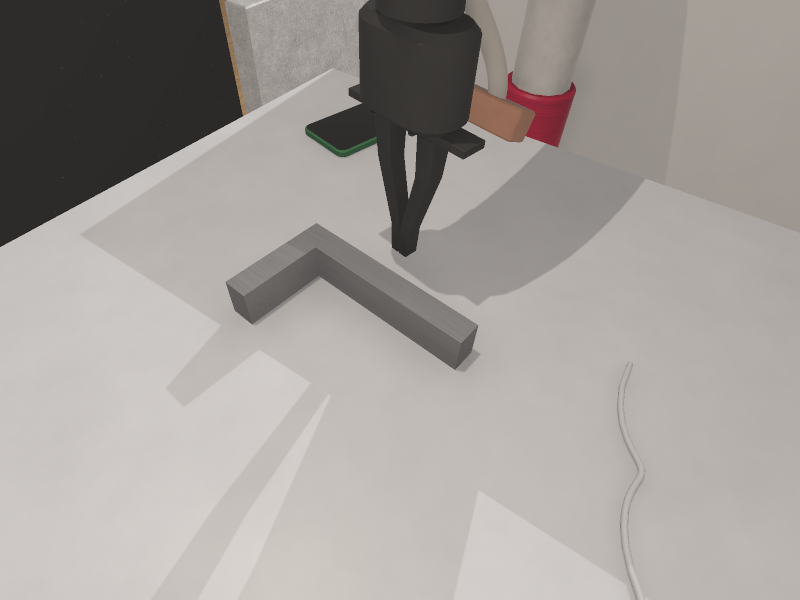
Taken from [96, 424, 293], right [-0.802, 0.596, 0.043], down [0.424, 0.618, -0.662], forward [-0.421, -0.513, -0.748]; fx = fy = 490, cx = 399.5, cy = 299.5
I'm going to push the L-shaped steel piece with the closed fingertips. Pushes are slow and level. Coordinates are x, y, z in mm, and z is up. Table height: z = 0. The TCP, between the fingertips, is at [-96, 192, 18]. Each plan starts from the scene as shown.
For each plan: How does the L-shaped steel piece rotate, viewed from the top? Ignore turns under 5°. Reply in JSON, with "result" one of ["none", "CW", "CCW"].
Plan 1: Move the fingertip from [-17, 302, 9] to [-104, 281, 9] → {"result": "CCW"}
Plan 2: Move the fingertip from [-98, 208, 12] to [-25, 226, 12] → {"result": "CW"}
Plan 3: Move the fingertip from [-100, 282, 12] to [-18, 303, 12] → {"result": "CW"}
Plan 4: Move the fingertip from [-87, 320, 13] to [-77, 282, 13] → {"result": "none"}
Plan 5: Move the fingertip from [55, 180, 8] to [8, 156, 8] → {"result": "CW"}
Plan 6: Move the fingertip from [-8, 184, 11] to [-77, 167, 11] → {"result": "CW"}
